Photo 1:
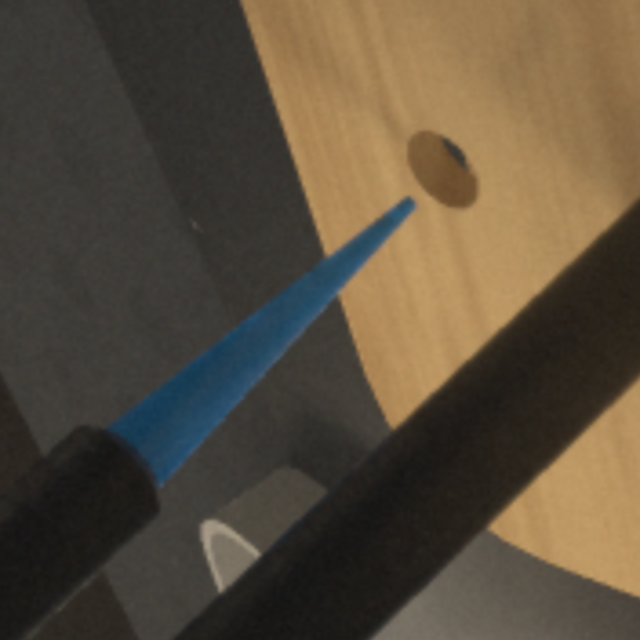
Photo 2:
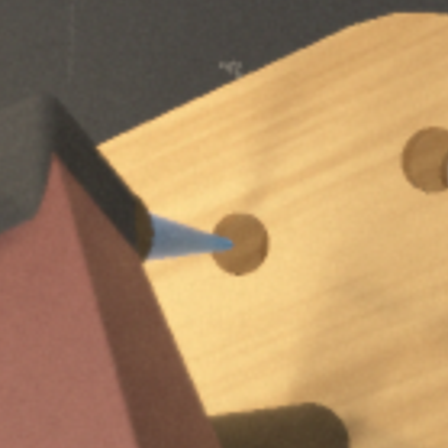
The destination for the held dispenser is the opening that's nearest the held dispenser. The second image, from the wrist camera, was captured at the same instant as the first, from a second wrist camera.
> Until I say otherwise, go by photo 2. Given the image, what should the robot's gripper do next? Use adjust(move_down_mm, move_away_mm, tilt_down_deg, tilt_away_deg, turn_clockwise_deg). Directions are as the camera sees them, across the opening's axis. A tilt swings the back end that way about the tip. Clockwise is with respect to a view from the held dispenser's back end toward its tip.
adjust(-0.2, 0.1, 0, 0, 0)
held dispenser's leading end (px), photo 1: [410, 202]
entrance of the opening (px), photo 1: [442, 170]
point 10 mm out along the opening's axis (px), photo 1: [341, 262]
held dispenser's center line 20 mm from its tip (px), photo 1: [204, 392]
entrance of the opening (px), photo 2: [239, 243]
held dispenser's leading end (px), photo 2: [227, 244]
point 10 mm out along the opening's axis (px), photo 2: [203, 240]
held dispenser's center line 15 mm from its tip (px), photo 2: [170, 239]
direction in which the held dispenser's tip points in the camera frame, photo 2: [0.44, 0.01, 0.90]
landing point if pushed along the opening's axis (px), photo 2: [240, 246]
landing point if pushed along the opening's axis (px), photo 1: [445, 171]
